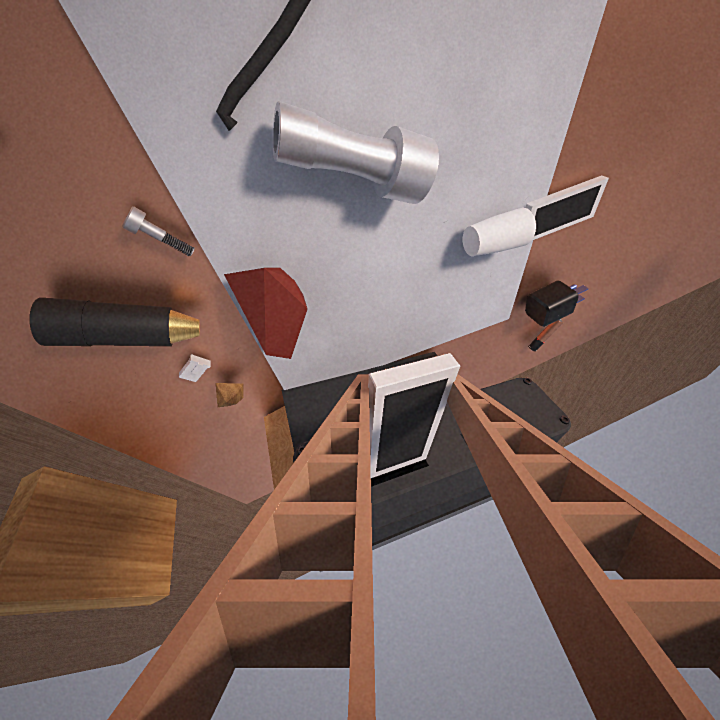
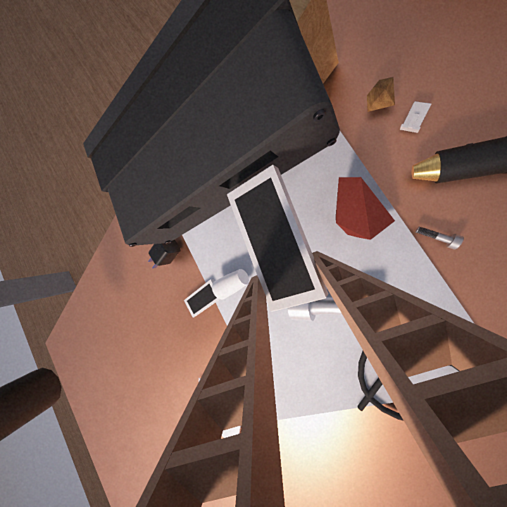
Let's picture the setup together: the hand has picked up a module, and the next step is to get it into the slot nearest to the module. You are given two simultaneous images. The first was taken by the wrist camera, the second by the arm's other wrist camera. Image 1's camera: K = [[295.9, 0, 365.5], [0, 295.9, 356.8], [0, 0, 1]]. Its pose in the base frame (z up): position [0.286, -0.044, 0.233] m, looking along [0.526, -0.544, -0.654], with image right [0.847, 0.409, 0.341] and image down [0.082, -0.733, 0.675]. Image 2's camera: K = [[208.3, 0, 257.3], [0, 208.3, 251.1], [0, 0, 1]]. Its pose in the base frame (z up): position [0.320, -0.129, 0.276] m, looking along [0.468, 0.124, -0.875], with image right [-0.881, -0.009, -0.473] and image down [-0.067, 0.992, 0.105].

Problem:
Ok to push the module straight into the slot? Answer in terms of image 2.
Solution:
Yes. It's lined up and straight, so slide it straight in.

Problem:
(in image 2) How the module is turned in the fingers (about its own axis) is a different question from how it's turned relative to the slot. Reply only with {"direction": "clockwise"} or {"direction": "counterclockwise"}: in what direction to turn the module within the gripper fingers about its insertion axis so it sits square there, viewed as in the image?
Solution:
{"direction": "clockwise"}

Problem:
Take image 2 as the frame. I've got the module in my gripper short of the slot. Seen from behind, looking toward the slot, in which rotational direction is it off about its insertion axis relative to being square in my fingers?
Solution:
Counter-clockwise

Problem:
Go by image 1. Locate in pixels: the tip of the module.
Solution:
(395,462)

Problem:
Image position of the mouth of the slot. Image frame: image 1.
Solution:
(394,467)

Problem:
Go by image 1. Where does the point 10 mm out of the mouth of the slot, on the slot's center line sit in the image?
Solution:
(396,457)

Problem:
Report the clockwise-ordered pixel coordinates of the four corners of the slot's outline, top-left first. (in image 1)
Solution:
(358,468), (419,447), (429,465), (366,488)

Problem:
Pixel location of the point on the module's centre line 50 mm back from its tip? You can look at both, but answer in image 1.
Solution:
(409,399)

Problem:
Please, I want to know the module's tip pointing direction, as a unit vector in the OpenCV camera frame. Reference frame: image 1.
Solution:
[-0.03, 0.70, 0.71]

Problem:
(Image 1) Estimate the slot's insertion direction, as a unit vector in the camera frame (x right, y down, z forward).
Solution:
[-0.03, 0.70, 0.71]

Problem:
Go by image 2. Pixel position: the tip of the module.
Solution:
(251,181)

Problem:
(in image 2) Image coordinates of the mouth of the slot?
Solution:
(247,171)

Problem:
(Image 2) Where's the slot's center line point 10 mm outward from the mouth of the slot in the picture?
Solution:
(254,189)

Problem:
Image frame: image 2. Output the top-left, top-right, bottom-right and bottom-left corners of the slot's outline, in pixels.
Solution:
(218,186), (270,150), (278,156), (229,189)

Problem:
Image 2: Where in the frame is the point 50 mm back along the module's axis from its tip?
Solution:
(286,273)

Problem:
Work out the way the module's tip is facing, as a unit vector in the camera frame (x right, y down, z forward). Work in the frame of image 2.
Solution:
[-0.35, -0.93, 0.08]

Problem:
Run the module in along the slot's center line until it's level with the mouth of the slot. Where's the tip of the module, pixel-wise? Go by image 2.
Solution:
(247,171)

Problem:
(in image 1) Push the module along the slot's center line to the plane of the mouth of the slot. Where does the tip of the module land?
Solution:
(394,467)
